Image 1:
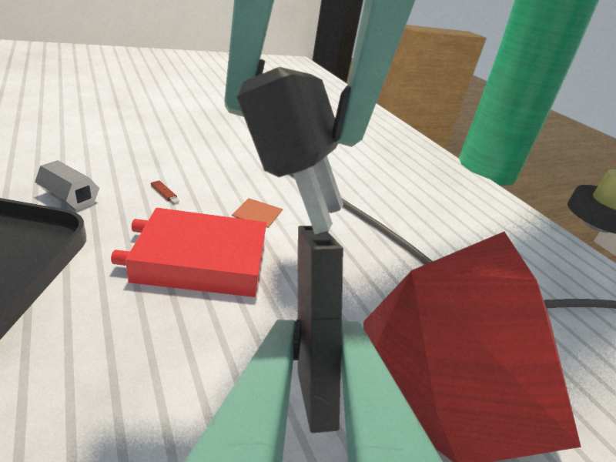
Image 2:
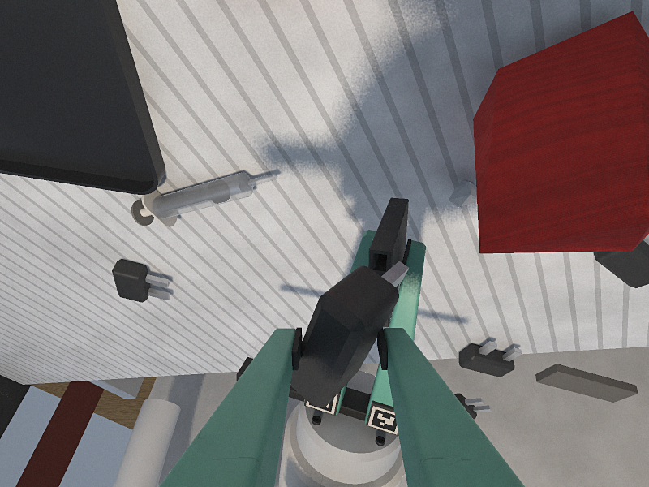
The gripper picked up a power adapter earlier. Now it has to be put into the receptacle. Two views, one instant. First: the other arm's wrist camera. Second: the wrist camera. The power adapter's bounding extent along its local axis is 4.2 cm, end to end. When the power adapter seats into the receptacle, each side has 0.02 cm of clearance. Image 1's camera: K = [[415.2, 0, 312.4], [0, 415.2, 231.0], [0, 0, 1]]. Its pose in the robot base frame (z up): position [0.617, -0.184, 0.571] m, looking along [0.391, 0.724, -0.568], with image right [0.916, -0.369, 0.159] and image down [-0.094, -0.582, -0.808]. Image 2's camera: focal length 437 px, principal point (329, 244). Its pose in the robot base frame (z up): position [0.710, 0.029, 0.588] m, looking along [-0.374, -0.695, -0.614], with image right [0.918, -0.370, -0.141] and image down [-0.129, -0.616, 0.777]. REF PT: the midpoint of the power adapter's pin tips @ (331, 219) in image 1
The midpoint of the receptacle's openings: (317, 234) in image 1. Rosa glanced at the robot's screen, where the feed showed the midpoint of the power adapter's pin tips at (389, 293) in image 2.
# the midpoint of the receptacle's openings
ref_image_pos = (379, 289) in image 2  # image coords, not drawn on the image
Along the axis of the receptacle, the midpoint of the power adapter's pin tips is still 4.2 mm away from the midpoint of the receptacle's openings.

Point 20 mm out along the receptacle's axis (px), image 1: (318, 165)
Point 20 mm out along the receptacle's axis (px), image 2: (368, 322)
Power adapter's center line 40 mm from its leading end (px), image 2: (321, 356)
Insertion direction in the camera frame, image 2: [0.26, -0.43, 0.86]
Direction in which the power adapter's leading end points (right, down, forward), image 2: [0.58, -0.37, 0.73]
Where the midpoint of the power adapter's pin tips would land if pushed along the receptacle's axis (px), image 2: (391, 286)
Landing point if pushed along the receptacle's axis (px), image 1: (331, 233)

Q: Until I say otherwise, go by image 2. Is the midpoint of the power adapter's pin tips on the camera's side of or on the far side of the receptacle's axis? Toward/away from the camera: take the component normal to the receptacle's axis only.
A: Camera's side

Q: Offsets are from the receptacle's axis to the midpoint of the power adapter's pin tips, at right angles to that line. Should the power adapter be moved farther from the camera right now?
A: Yes

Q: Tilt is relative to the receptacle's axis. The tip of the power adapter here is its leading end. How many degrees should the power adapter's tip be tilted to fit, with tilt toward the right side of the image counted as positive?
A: -20°

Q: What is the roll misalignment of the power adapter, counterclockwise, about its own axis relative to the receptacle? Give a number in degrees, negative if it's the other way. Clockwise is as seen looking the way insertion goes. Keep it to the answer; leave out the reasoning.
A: -21

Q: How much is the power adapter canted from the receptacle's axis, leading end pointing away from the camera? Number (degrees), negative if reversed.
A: -4

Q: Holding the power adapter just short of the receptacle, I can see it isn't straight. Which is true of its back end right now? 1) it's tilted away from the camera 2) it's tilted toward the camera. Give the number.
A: 1

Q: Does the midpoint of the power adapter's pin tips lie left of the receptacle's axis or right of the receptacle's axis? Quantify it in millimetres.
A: Right, 3.8 mm

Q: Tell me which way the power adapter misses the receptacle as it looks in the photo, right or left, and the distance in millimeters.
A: Right, 3.8 millimeters

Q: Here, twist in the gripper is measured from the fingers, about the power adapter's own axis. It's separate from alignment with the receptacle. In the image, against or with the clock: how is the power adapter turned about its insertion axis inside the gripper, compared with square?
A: with the clock

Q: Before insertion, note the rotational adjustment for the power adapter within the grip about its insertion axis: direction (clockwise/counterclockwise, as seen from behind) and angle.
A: Counterclockwise, 21°
